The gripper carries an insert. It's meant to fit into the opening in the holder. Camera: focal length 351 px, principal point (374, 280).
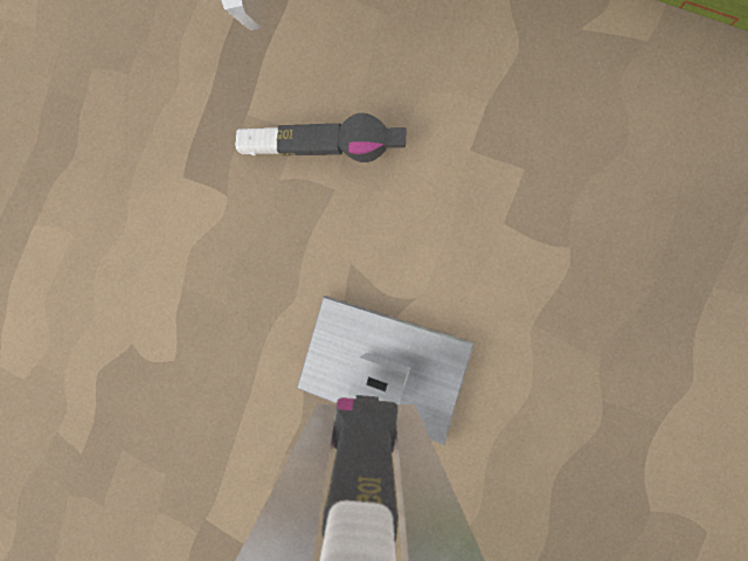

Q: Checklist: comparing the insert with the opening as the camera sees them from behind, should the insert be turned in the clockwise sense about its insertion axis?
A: Yes

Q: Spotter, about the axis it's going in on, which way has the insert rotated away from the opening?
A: Counterclockwise

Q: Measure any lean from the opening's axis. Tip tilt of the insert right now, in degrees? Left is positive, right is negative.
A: +12°

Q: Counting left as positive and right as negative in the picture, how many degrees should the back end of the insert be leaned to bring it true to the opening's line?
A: 12°

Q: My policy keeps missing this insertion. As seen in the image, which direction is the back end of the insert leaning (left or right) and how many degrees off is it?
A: Right, 12 degrees

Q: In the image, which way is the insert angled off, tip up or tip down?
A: Tip up
